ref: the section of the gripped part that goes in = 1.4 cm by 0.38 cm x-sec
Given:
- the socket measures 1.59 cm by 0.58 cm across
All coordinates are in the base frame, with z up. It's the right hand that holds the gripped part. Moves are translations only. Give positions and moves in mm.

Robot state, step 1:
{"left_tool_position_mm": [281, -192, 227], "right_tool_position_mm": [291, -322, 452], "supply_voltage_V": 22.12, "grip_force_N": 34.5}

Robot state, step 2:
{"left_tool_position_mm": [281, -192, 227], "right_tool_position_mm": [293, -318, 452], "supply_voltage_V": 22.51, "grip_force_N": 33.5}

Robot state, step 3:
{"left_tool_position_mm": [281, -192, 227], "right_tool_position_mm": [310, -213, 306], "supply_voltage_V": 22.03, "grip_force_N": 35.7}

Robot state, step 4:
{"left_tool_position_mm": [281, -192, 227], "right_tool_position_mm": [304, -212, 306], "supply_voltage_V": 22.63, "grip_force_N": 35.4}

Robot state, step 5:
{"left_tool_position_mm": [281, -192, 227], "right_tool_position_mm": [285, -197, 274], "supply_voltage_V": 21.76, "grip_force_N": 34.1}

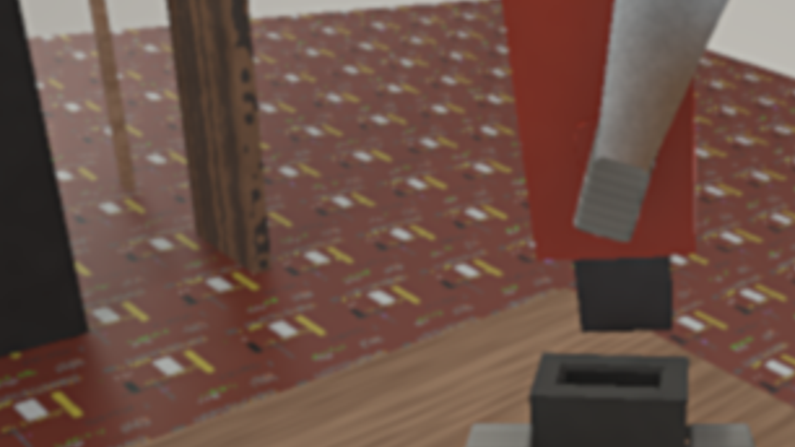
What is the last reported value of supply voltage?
21.76 V
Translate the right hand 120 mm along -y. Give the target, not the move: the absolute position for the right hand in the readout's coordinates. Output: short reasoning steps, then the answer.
Now at [285, -197, 274]
Move by [0, -120, 0]
x: 285 + 0 = 285
y: -197 - 120 = -317
z: 274 + 0 = 274
Answer: [285, -317, 274]
